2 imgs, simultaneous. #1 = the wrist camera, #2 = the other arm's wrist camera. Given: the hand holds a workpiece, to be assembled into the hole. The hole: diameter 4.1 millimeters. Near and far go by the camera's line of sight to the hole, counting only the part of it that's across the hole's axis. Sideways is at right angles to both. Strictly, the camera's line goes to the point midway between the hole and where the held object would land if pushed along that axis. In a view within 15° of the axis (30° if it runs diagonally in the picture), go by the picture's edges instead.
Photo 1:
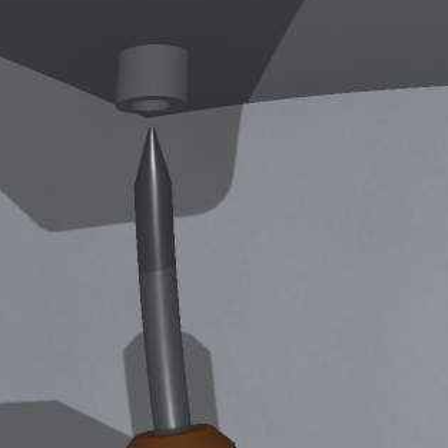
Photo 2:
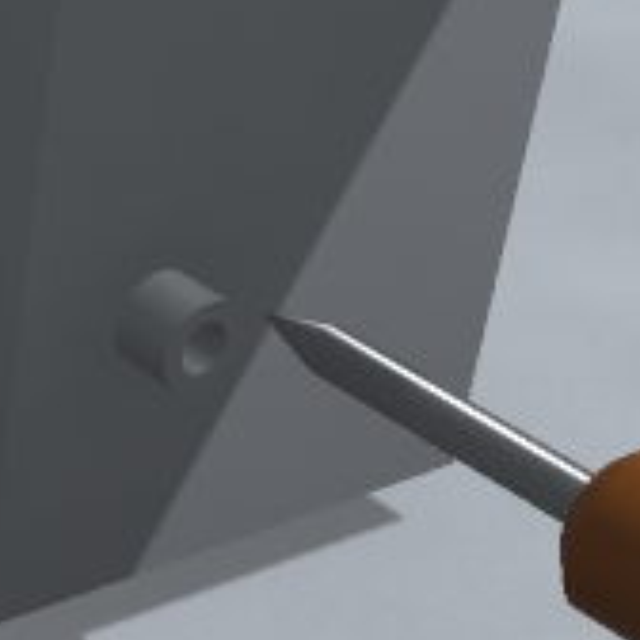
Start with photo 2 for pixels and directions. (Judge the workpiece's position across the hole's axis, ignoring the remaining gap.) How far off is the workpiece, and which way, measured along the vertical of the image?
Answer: 4.3 mm toward the top
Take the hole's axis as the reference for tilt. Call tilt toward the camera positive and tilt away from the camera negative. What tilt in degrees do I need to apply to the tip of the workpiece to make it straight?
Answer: -3°
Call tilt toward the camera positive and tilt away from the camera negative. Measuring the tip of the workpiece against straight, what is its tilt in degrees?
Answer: +3°
